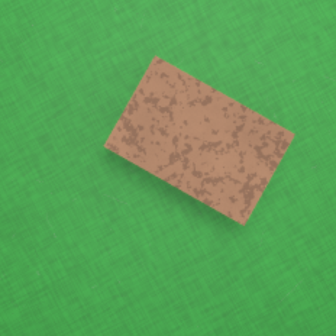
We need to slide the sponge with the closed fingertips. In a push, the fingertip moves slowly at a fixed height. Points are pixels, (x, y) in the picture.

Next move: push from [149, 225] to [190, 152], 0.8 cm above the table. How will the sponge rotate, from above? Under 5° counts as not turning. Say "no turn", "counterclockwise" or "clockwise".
no turn

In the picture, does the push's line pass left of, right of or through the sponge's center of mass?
Through it

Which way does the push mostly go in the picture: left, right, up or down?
up
